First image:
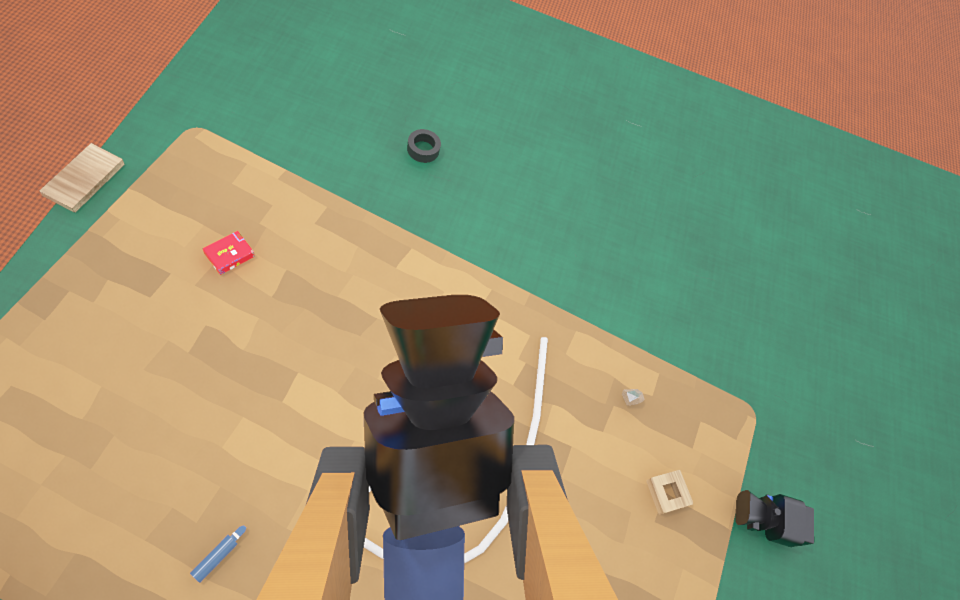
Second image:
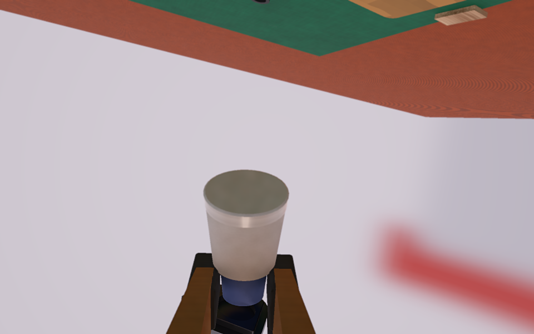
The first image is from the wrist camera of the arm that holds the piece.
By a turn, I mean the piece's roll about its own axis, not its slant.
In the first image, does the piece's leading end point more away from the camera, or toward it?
away
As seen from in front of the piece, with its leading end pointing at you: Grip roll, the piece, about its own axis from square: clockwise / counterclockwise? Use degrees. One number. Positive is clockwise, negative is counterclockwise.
+19
